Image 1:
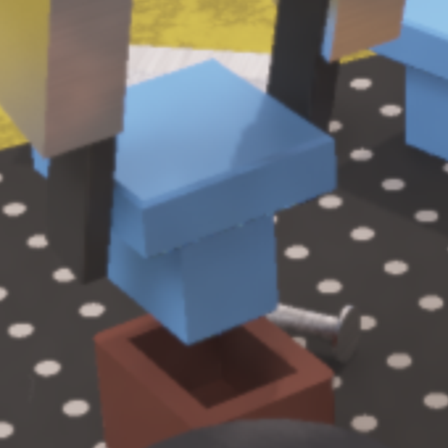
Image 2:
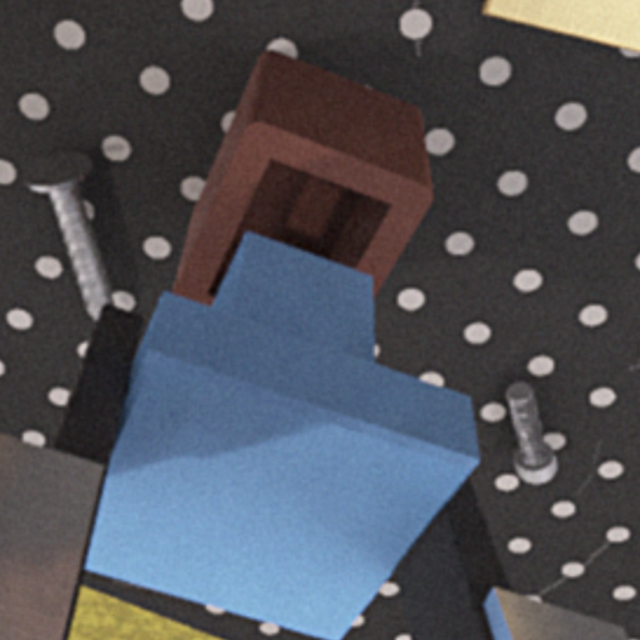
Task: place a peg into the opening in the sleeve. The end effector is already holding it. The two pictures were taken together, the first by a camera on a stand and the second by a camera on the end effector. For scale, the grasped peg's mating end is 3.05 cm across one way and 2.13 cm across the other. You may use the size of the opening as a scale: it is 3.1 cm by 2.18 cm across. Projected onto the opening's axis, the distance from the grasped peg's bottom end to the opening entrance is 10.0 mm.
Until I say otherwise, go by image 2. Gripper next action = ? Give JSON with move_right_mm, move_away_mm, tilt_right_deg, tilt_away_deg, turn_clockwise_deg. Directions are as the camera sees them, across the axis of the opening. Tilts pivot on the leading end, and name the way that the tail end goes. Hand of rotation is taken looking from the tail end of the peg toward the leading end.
{"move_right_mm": 2.4, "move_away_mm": -6.3, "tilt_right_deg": 0, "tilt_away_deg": 0, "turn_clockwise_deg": 0}
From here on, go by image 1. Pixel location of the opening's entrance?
(211, 355)
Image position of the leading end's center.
(192, 298)
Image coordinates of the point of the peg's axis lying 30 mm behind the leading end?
(183, 168)
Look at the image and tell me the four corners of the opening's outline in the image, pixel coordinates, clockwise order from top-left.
(126, 339), (216, 304), (299, 371), (206, 409)
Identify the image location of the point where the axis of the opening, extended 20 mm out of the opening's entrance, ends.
(206, 271)
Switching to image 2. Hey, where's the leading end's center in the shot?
(275, 316)
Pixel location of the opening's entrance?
(295, 251)
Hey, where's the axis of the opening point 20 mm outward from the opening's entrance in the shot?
(289, 330)
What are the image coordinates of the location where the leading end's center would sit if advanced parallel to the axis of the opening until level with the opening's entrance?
(279, 278)
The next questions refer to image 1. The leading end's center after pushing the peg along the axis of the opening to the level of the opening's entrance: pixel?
(195, 339)
